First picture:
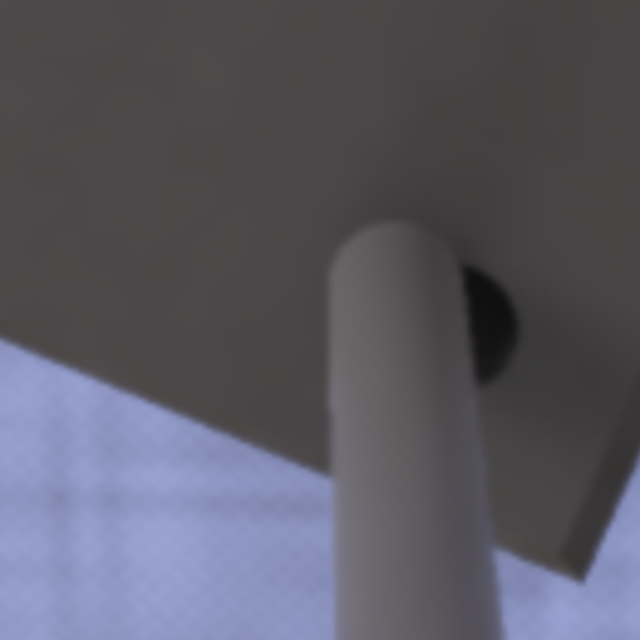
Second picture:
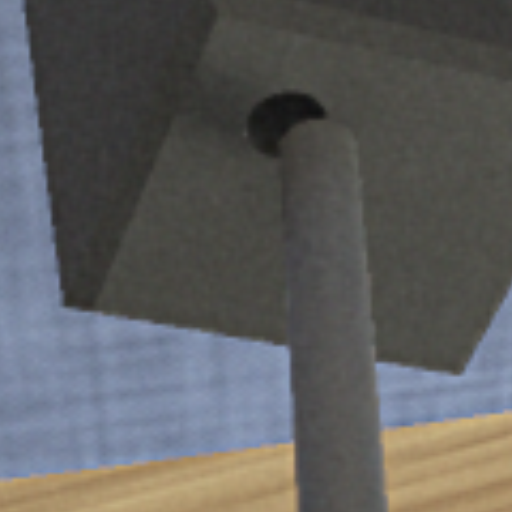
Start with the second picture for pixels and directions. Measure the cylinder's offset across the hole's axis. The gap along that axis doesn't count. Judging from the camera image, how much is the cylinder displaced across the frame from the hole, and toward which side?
1.7 mm toward the right
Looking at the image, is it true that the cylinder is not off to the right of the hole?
No
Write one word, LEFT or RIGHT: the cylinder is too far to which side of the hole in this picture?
RIGHT
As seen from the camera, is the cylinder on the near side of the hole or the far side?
far
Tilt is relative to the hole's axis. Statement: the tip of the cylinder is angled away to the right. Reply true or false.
true
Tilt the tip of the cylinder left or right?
Left
